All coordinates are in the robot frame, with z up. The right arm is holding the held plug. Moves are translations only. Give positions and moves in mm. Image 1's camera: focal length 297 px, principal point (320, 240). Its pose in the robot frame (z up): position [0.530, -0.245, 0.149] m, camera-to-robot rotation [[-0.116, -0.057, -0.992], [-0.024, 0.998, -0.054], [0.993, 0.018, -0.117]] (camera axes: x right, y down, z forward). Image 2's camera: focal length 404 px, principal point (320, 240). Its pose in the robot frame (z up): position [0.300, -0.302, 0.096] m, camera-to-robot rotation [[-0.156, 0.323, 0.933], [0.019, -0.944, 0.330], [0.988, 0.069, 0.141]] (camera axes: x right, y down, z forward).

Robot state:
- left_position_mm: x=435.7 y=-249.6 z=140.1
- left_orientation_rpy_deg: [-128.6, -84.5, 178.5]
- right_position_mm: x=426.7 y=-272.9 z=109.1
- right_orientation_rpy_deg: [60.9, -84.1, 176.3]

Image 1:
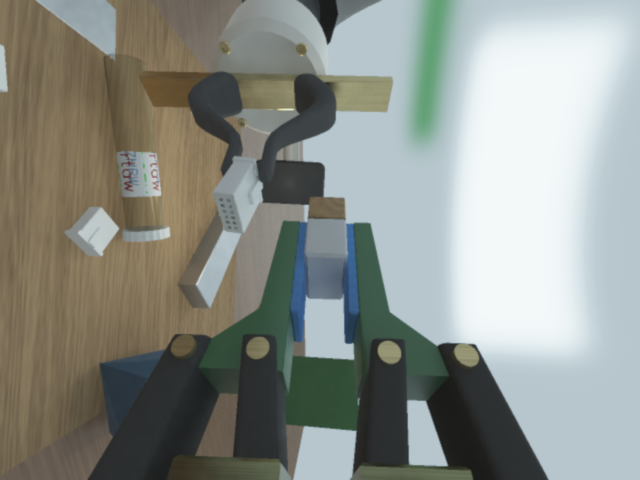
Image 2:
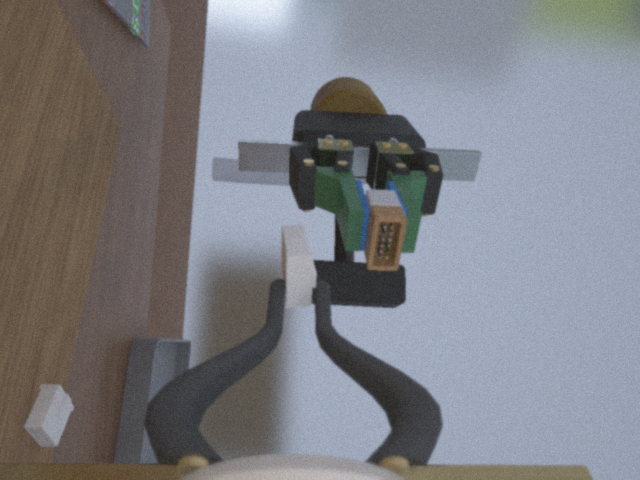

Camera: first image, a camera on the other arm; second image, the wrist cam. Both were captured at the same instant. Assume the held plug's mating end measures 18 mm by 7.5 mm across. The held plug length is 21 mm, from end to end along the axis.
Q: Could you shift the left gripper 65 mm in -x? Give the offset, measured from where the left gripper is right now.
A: x=-65.0 y=0.0 z=0.0
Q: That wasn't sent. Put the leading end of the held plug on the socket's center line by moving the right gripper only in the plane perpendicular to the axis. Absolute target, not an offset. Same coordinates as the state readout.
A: x=422.1 y=-271.6 z=142.1
